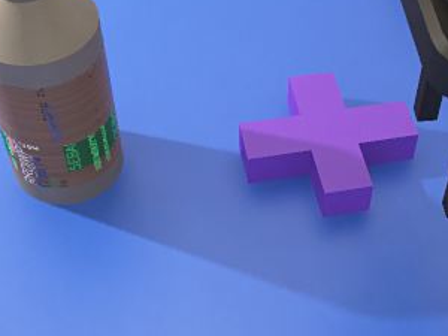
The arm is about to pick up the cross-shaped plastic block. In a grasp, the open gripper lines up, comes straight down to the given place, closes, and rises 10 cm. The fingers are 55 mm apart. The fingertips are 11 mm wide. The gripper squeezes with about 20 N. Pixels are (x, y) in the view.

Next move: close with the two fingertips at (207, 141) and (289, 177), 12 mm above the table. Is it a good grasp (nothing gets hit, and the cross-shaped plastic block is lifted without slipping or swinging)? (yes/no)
no
